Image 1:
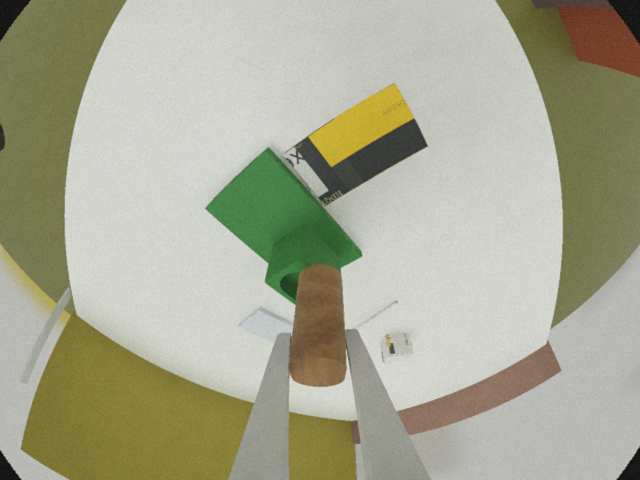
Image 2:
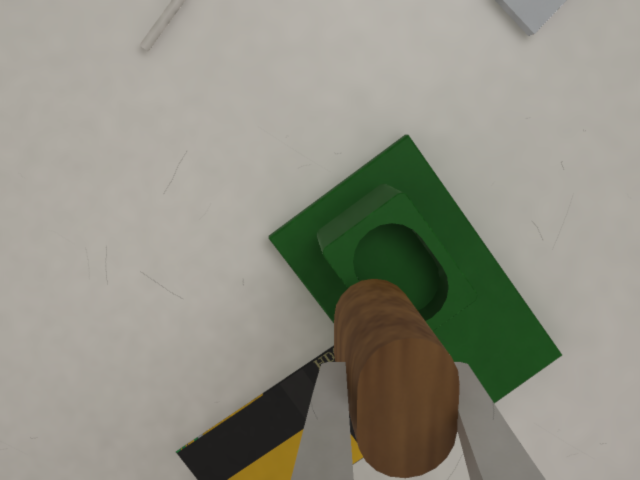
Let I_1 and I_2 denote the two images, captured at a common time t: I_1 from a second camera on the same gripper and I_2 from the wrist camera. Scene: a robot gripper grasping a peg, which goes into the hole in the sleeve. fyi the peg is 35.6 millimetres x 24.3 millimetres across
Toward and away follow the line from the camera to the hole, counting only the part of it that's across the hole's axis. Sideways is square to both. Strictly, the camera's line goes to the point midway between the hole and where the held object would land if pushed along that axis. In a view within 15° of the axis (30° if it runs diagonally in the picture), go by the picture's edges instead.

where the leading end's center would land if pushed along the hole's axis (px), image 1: (320, 272)
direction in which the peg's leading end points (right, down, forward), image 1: [0.03, -0.60, 0.80]
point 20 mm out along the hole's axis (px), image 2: (413, 289)
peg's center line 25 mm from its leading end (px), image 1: (319, 323)
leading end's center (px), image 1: (320, 287)
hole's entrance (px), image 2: (401, 274)

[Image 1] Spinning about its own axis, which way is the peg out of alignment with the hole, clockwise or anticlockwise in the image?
It's out clockwise.

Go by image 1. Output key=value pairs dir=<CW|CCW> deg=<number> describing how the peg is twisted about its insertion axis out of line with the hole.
dir=CW deg=36
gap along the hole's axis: 11.7 mm

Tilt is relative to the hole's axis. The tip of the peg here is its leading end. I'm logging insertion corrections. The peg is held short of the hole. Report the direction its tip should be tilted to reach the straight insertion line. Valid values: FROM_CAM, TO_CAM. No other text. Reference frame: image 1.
TO_CAM

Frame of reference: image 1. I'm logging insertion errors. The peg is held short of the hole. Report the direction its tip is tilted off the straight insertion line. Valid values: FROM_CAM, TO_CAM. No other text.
FROM_CAM
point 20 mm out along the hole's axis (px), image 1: (303, 315)
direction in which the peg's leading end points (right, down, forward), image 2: [-0.08, -0.20, 0.98]
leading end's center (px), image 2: (372, 333)
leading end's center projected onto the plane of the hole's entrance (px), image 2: (367, 323)

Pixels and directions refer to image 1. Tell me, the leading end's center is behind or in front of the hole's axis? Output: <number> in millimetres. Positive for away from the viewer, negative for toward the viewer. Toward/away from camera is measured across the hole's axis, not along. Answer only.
-16.9

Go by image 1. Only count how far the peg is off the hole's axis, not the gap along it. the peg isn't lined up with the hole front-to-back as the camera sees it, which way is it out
forward, toward the camera
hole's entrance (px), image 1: (304, 290)
